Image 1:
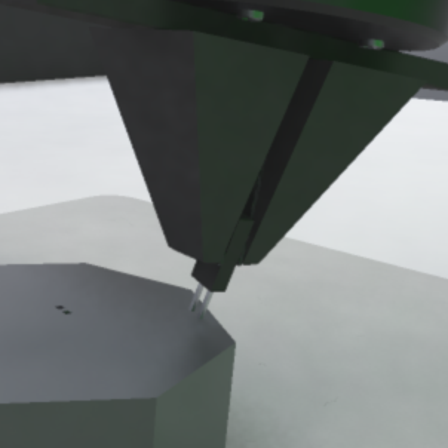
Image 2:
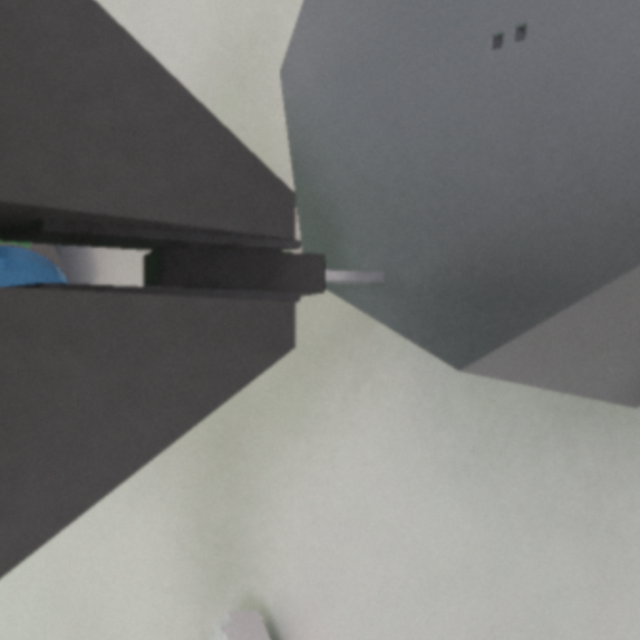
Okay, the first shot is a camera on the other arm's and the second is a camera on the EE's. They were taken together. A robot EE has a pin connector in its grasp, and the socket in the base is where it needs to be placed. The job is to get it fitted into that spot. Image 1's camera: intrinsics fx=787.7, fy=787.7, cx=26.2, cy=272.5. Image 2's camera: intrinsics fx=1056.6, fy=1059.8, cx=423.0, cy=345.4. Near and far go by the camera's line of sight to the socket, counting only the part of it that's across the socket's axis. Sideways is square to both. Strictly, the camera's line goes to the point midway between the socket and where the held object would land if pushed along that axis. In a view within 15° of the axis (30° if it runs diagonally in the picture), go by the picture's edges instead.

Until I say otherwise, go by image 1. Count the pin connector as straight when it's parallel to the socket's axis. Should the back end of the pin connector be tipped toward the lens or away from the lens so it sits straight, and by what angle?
Away from the lens, 4°
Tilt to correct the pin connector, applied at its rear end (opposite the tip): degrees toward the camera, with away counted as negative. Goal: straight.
-4°
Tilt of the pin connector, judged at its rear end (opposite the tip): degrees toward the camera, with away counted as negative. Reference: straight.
4°
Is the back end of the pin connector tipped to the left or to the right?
right
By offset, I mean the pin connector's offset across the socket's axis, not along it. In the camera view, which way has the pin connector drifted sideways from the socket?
To the right
